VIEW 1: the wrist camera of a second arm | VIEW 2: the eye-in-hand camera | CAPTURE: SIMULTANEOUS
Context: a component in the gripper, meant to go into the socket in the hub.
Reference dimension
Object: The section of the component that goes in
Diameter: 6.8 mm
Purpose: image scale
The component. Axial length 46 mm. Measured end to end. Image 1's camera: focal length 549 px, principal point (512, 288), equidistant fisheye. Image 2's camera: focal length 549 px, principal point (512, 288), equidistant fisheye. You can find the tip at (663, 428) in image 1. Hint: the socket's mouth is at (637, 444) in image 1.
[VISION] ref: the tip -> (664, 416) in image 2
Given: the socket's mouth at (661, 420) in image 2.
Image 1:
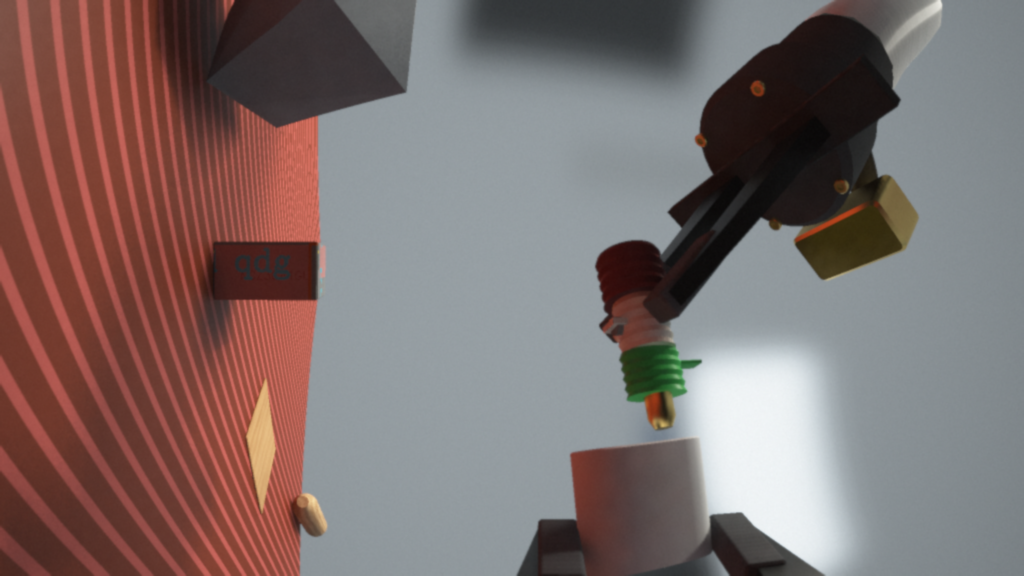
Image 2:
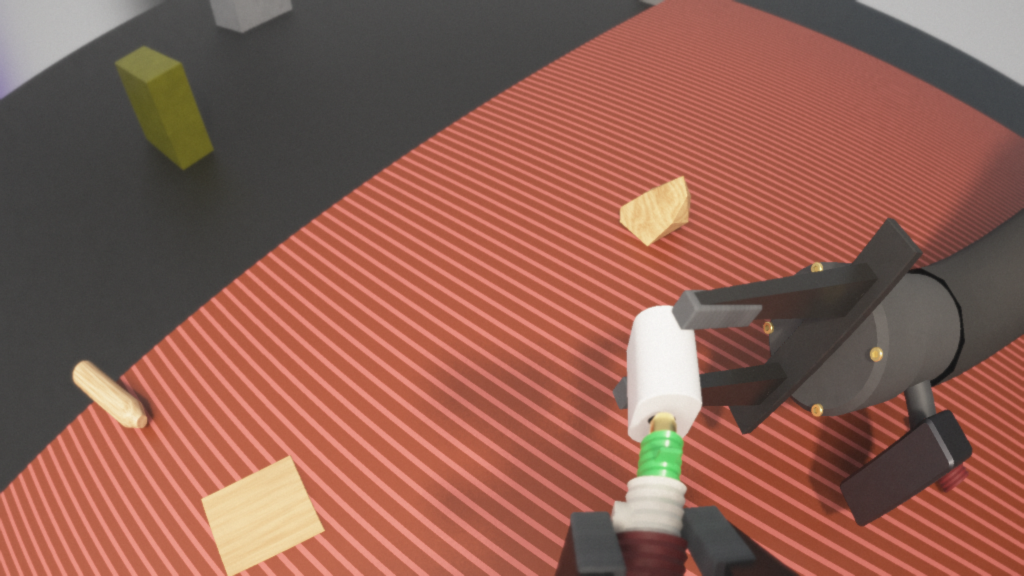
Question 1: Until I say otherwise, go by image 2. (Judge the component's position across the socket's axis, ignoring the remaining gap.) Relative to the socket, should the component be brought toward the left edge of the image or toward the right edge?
It should be brought toward the left edge.

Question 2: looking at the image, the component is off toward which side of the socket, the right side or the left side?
the right side

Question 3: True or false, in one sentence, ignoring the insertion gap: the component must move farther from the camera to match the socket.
True, it must move farther from the camera.

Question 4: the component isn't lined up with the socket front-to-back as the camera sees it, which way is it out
forward, toward the camera

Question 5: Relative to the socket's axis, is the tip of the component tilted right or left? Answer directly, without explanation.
right

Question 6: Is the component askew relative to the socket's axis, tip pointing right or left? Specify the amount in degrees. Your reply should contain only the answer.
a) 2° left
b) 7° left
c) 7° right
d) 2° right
c

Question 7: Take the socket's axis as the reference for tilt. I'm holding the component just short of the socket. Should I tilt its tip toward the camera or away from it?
Toward the camera.

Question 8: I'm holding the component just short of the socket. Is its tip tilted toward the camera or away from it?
Away from the camera.
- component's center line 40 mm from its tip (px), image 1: (631, 276)
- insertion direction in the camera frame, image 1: [0.09, 0.94, -0.33]
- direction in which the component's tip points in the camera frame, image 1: [0.11, 0.89, -0.45]
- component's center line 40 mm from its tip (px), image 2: (645, 574)
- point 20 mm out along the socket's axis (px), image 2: (664, 491)
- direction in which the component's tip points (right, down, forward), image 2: [0.23, -0.74, 0.63]
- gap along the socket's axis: 3.1 mm
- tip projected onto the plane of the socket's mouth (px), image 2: (663, 405)
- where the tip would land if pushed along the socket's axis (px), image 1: (665, 441)

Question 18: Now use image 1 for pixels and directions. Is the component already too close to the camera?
No

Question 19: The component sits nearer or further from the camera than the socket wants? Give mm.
Further, 5.0 mm.
